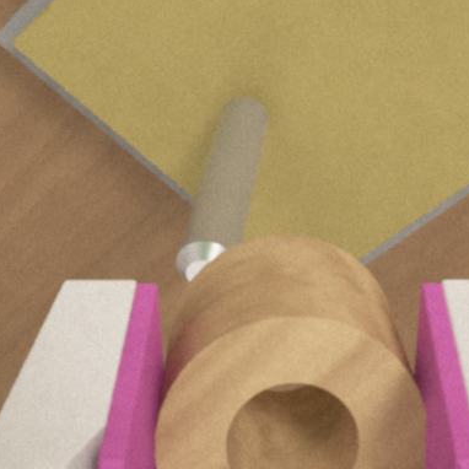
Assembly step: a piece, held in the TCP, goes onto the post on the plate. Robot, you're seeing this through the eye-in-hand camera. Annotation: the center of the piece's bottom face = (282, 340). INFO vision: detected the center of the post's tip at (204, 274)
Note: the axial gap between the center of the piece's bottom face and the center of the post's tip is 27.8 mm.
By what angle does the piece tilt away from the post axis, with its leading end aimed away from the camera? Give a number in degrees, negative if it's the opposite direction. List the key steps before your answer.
Leading end at (282, 340)
10 mm back along its center line: (287, 390)
If it were straight, that would be at (272, 413)
The difference has a component of 20.9 px closer to the camera
At about 6.77 px/mm, that's 20.9 / 6.77 = 3.1 mm
Its rear end leans asin(3.1 / 10) = 18° that way, so its leading end points farther from the camera
Final answer: 18
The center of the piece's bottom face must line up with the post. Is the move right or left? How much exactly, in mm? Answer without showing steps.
Left, 11.8 mm
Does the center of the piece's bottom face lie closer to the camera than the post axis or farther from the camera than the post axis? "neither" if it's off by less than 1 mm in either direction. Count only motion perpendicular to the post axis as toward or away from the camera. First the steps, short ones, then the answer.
Leading end at (282, 340), post at (204, 274)
Gap along the axis ≈ 27.8 mm
Pushed straight on, it lands at (302, 191)
Its miss has a component of 101.4 px closer to the camera
Scale that way ≈ 5.29 px/mm
Offset = 101.4 / 5.29 = 19.2 mm
Final answer: Closer
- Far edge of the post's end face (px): (201, 288)
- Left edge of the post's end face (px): (186, 271)
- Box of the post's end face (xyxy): [186, 260, 221, 288]
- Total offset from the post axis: 22.5 mm
